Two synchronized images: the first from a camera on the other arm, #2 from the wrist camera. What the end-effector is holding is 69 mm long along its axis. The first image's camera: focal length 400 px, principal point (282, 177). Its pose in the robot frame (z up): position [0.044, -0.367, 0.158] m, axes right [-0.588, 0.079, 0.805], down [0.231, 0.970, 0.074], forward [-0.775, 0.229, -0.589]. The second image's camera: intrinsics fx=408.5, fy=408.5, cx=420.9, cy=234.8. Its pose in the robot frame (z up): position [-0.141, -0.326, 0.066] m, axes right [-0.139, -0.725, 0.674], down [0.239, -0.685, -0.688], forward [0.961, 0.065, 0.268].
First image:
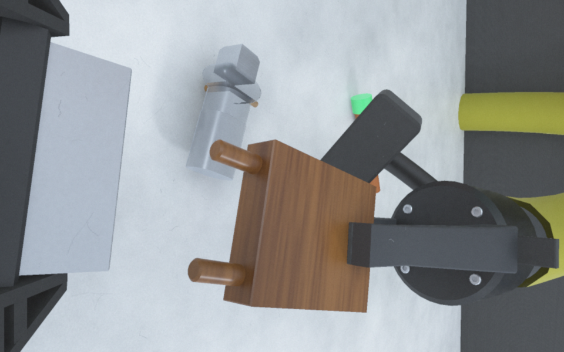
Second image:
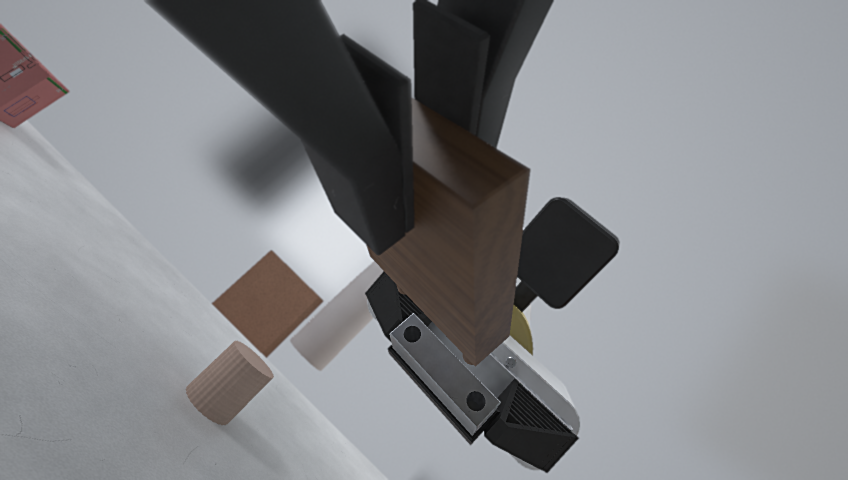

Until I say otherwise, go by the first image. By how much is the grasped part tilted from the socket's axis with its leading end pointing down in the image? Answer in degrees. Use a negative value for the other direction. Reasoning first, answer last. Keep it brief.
Leading end at (204, 207)
50 mm back along its center line: (327, 238)
If it were straight, that would be at (328, 217)
The difference has a component of 21.6 px down in the image
At about 3.02 px/mm, that's 21.6 / 3.02 = 7.2 mm
Its rear end leans asin(7.2 / 50) = 8° that way, so its leading end points up in the image
Answer: -8
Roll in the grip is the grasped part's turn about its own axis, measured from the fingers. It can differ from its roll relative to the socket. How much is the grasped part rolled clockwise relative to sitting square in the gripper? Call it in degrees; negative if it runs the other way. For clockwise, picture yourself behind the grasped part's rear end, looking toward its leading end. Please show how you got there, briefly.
Across its leading end, its midline runs from (191, 281) to (216, 139)
Square in the fingers, that would run from (188, 280) to (219, 138)
So it's rolled about 3° clockwise
Answer: 3
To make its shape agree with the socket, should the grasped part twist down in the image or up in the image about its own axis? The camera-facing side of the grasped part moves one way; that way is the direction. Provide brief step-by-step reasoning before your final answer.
Across its leading end, its midline runs from (191, 281) to (216, 139)
Matched to the socket, that would run from (188, 280) to (219, 138)
So it's rolled about 3° up in the image
Answer: down
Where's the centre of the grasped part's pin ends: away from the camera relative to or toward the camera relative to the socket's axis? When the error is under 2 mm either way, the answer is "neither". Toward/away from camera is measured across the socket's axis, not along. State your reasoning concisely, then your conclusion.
The first image: leading end at (204, 207), socket at (110, 168)
The second image: leading end at (437, 319), socket at (442, 366)
Let g be the gap along the axis, d the offset away from the first image's camera, and s the offset downward in the first image
s ≈ 6.5 mm
In the first image it looks 22.3 mm out along the axis: 0.93 g - 0.38 d + 0.01 s = 22.3
In the second image it looks 12.8 mm out along the axis: 0.27 g - 0.77 d + 0.58 s = 12.8
Solving: g = 22.3 mm, d = -3.9 mm
Answer: toward
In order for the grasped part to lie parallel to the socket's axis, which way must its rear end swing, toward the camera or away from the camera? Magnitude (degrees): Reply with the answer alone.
away, 1 degree
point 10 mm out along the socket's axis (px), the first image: (153, 174)
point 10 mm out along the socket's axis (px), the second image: (443, 356)
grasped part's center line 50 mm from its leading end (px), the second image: (418, 201)
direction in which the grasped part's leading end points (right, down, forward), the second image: [0.11, 0.64, 0.76]
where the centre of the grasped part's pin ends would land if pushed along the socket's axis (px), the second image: (436, 344)
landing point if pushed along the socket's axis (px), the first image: (113, 199)
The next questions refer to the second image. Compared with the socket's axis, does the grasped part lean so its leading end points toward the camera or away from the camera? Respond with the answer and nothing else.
toward
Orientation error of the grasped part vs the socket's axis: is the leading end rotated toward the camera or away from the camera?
toward
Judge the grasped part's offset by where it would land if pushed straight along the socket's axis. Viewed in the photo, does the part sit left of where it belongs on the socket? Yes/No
Yes
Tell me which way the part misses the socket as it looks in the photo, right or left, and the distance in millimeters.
Left, 2.6 millimeters
